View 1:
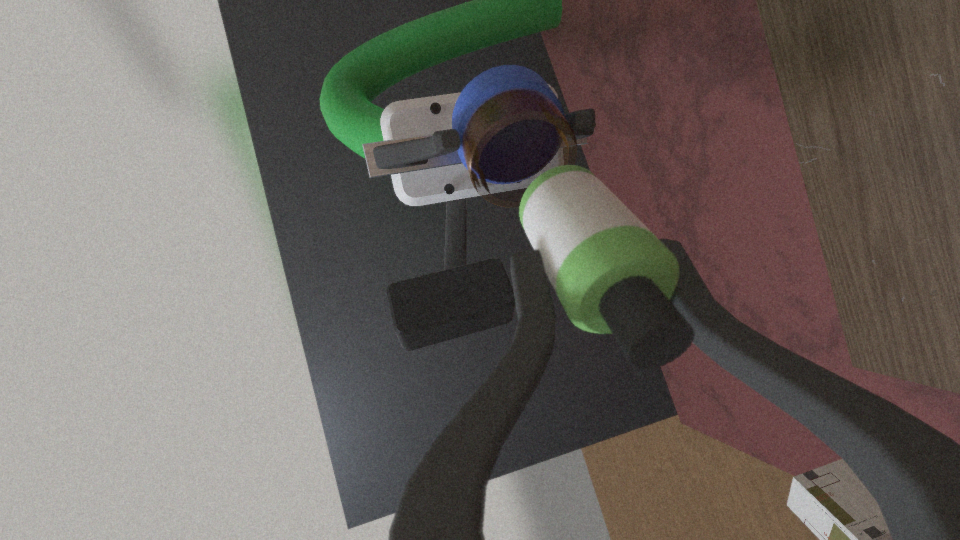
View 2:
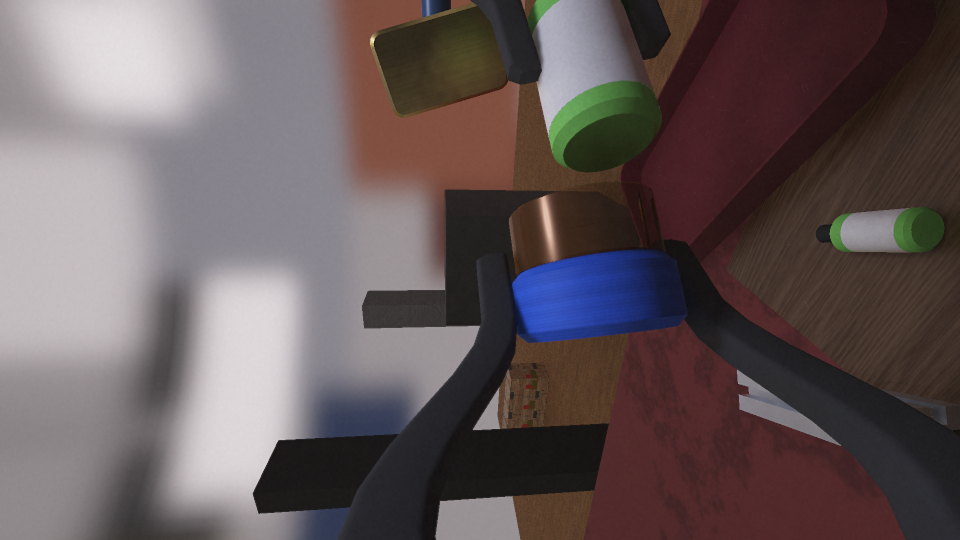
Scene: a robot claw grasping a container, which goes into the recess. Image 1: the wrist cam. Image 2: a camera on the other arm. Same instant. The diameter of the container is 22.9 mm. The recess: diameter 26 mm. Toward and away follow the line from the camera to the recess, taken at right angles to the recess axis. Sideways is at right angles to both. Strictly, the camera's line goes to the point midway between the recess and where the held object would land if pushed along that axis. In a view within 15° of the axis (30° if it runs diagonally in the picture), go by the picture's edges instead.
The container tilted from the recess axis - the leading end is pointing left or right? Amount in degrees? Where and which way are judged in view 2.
Right, 3°

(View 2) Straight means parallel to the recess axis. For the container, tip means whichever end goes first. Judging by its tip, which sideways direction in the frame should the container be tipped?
Left

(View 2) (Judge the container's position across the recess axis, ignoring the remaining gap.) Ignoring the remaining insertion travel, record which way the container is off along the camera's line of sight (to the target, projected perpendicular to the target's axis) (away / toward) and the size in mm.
Toward, 3.1 mm

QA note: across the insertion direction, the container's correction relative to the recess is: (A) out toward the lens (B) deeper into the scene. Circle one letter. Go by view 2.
B

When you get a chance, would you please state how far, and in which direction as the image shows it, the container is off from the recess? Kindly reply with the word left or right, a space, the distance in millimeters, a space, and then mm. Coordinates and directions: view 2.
right 8.4 mm

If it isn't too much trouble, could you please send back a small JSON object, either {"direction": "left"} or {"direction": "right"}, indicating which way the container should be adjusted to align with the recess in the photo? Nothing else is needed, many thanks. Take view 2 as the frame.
{"direction": "left"}

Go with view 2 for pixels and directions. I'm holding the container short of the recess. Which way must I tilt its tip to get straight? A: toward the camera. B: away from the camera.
B

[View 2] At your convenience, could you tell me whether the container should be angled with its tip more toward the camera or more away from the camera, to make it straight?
Away
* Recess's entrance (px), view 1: (524, 164)
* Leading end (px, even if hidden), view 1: (558, 202)
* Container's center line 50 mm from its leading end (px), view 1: (656, 339)
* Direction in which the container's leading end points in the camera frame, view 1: [-0.17, -0.60, 0.78]
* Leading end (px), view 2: (607, 145)
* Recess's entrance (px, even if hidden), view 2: (577, 209)
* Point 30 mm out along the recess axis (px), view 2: (557, 89)
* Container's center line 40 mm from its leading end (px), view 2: (570, 15)
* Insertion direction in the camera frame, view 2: [0.12, 0.98, -0.18]
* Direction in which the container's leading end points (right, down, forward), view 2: [0.12, 0.93, -0.35]
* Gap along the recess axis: 1.15 cm
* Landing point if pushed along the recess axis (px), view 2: (617, 196)
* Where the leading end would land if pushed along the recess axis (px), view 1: (545, 178)
